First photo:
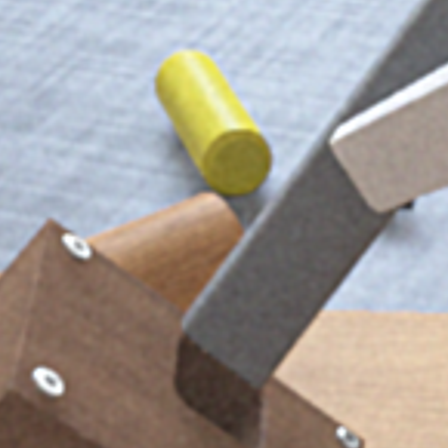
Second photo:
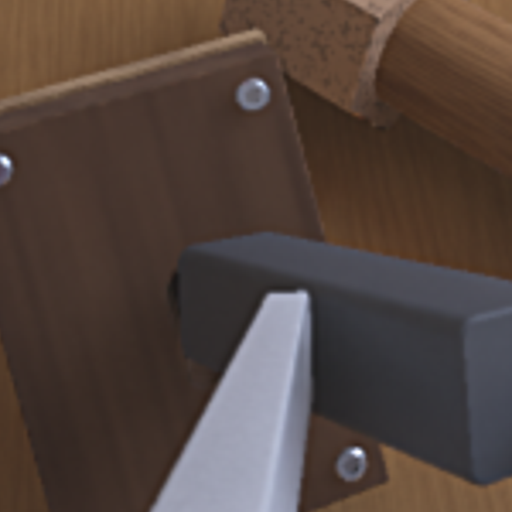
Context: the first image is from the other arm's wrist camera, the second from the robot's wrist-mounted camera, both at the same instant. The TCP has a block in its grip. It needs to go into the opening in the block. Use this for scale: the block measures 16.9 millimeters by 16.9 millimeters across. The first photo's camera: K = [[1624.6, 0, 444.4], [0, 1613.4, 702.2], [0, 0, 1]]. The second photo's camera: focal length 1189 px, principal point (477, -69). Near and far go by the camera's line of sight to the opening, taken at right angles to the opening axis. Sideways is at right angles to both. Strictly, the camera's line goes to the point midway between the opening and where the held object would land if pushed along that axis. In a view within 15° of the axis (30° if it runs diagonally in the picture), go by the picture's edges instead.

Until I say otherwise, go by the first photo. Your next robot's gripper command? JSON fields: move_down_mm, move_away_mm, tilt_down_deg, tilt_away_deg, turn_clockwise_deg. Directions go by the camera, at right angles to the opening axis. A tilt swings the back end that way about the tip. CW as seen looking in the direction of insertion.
{"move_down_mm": 4.8, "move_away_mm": 2.2, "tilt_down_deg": 8, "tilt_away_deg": -20, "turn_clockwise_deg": -13}
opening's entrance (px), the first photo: (222, 392)
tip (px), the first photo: (221, 354)
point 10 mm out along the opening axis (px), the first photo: (257, 358)
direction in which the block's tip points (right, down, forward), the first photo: [-0.63, 0.75, 0.22]
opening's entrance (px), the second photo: (238, 314)
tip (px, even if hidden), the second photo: (231, 294)
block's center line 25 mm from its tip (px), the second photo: (310, 318)
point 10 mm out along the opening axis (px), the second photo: (243, 333)
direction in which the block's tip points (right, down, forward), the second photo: [-0.60, 0.11, 0.79]
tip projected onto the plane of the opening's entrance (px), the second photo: (228, 282)
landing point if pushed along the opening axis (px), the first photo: (198, 377)
